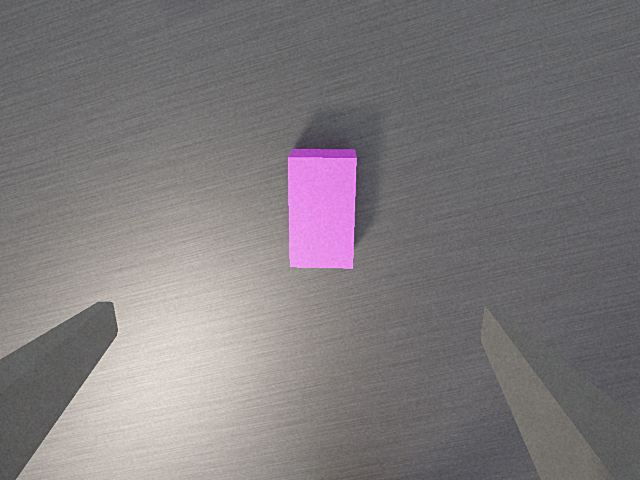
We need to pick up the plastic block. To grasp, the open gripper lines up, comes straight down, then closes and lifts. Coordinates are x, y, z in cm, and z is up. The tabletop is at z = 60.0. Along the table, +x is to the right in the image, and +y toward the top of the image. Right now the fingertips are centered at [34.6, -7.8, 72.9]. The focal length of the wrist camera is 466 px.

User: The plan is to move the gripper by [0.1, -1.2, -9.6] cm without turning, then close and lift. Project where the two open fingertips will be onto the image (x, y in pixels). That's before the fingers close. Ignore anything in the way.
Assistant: [219, 231] and [418, 232]

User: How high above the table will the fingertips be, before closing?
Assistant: 3.3 cm

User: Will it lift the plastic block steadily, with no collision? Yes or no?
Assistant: No
